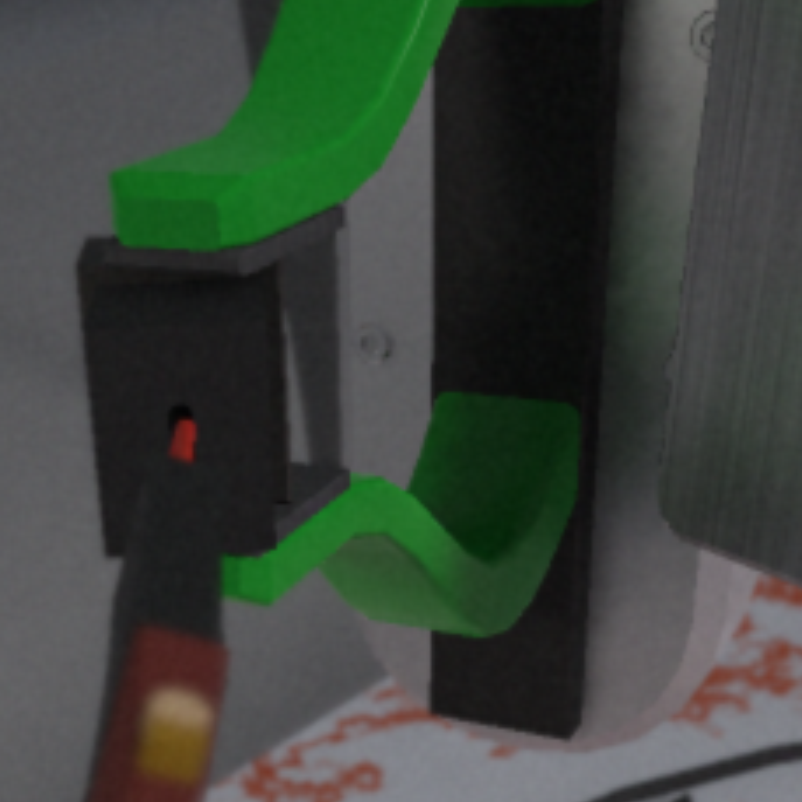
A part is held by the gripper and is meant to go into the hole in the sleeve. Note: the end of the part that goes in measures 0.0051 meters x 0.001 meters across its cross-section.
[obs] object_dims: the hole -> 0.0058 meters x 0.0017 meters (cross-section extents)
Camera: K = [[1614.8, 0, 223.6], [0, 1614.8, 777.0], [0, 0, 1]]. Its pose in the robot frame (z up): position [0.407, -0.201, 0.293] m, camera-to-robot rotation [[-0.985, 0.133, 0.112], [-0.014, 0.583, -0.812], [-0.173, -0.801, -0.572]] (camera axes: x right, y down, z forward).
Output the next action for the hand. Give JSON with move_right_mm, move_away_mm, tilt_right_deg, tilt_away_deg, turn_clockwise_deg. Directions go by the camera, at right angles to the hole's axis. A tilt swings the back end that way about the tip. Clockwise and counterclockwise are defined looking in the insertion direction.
{"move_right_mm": 0.2, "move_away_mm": 4.7, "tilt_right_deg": 0, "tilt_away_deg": -2, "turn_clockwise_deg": -19}
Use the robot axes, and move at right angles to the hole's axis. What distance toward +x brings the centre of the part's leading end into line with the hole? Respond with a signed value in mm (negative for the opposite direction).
1
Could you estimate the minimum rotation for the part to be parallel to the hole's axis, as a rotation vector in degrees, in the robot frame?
[2, 0, 0]
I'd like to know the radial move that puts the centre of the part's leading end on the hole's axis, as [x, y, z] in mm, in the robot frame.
[1.1, 0.5, -4.6]
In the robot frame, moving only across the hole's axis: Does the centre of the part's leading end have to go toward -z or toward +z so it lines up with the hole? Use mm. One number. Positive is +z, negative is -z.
-5
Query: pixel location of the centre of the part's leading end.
(177, 457)
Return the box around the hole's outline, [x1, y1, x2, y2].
[168, 404, 196, 483]
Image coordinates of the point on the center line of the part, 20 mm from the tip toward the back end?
(163, 601)
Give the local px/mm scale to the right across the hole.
14.2
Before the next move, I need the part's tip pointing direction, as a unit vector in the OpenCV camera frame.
[0.01, -0.52, 0.85]
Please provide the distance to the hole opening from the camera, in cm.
11.6 cm
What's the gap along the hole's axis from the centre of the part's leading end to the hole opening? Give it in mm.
17 mm
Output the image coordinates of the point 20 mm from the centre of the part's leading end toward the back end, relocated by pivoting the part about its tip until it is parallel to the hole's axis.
(163, 590)
